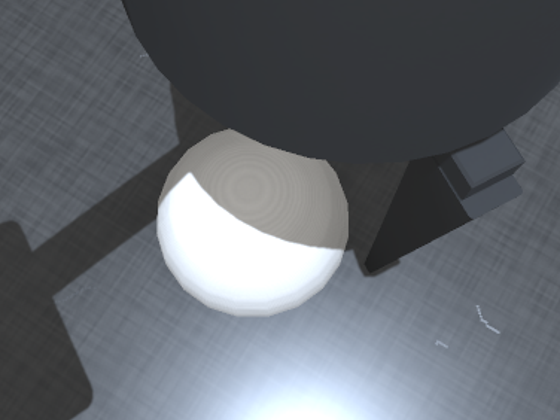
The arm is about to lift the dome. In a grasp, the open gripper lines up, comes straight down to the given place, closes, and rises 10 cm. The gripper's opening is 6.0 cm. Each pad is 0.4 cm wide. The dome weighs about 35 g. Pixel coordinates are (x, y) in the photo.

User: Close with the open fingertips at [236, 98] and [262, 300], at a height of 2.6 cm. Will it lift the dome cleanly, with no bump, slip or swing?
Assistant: No
